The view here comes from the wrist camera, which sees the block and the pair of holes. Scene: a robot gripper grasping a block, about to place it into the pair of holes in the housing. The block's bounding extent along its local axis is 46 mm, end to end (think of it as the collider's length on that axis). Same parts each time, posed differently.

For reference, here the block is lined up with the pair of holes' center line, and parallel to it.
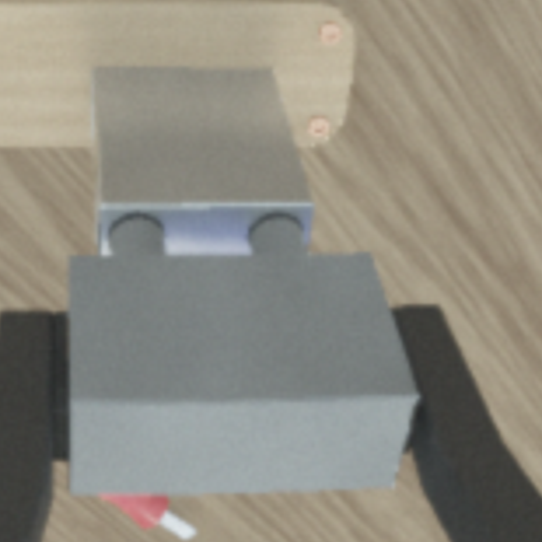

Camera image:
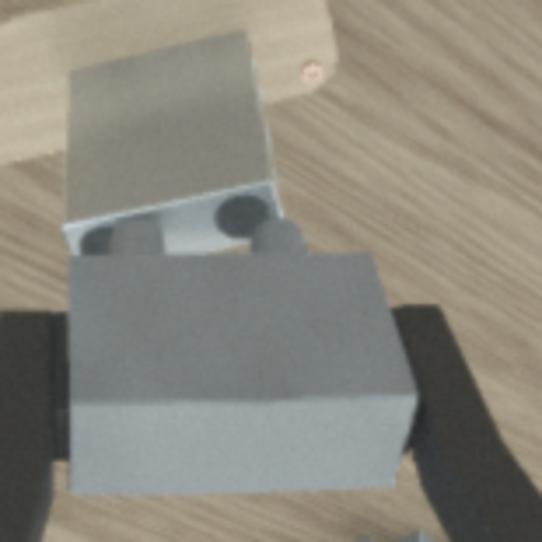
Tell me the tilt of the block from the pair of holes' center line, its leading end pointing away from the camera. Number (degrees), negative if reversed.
4
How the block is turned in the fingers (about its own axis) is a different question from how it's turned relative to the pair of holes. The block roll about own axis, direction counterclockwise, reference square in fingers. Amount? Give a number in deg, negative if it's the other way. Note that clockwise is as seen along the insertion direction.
0
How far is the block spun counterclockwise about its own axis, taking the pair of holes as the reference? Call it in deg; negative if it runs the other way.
-18
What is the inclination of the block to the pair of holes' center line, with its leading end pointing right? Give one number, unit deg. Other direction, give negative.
-3
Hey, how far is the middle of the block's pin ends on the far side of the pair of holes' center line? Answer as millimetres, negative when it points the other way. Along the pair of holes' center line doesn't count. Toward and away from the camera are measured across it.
1
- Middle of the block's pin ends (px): (206, 239)
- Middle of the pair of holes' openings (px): (174, 232)
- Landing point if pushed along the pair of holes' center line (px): (206, 234)

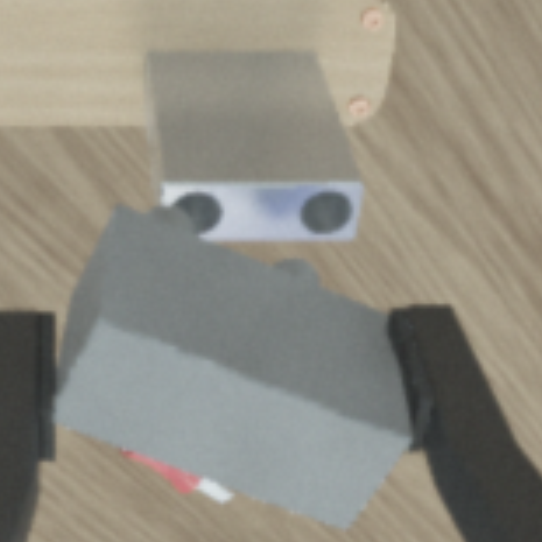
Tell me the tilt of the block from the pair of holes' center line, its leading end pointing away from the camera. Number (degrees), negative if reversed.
10
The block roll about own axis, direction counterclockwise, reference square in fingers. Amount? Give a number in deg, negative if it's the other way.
-22
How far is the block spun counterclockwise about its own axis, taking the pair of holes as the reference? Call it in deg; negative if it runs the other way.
-21
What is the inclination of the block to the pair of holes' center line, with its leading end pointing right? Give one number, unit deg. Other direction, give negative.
5
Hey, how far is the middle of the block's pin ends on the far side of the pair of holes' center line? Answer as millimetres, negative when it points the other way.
-2
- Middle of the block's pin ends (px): (229, 253)
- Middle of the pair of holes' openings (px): (261, 213)
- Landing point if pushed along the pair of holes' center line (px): (222, 211)

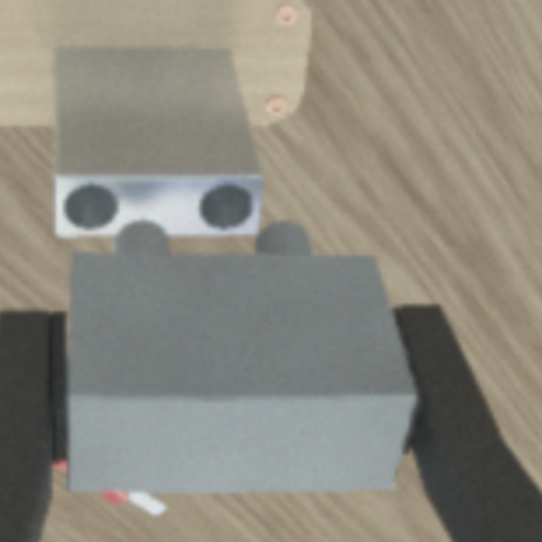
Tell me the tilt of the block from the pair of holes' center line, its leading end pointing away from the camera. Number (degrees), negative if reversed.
1
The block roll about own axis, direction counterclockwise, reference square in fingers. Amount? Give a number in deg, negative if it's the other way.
0
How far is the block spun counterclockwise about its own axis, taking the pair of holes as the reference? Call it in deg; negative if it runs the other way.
0
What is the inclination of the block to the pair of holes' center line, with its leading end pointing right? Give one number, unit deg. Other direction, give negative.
1
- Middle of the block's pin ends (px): (212, 240)
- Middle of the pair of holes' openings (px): (158, 207)
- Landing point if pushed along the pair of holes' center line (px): (206, 207)

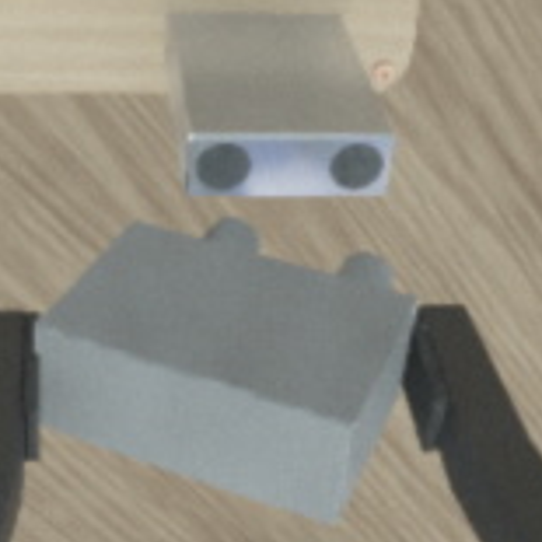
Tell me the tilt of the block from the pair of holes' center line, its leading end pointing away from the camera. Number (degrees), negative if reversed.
14
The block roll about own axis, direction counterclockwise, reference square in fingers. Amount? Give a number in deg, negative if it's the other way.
0
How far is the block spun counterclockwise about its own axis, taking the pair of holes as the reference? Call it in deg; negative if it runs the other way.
1
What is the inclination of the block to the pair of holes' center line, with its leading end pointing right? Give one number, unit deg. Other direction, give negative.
26
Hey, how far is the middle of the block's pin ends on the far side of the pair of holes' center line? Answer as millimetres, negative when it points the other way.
8
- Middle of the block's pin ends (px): (301, 256)
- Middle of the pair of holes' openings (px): (290, 166)
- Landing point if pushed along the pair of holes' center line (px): (288, 207)

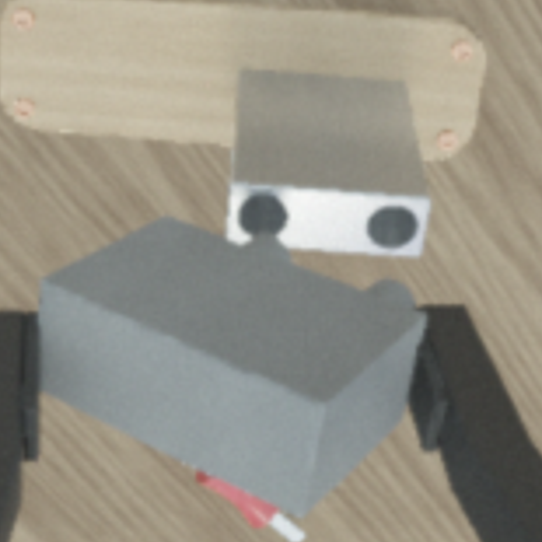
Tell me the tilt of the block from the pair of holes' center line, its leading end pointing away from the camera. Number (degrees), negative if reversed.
15
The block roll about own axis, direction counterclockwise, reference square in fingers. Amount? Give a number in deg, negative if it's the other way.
-5
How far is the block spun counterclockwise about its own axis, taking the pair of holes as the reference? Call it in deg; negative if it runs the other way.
0
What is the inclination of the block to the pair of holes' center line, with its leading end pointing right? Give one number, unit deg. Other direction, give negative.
29
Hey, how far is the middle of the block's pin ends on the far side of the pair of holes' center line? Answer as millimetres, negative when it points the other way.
0
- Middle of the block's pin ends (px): (330, 280)
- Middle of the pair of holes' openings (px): (327, 222)
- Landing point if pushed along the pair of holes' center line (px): (327, 221)

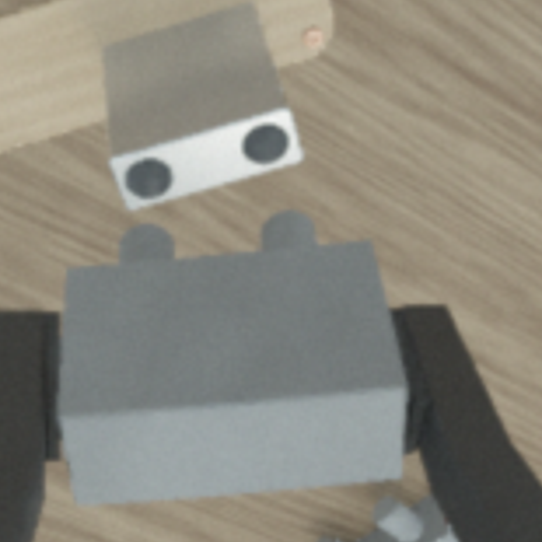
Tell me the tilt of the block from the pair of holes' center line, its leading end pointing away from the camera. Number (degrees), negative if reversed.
0
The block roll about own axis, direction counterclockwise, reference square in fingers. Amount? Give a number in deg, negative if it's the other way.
8
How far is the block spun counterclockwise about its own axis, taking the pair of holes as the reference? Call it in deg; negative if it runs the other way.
-11
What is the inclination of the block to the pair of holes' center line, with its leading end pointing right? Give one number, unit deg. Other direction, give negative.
3
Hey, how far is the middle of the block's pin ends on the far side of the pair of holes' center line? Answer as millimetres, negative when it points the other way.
-7
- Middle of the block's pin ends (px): (217, 237)
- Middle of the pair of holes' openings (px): (207, 161)
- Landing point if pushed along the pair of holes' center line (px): (197, 129)
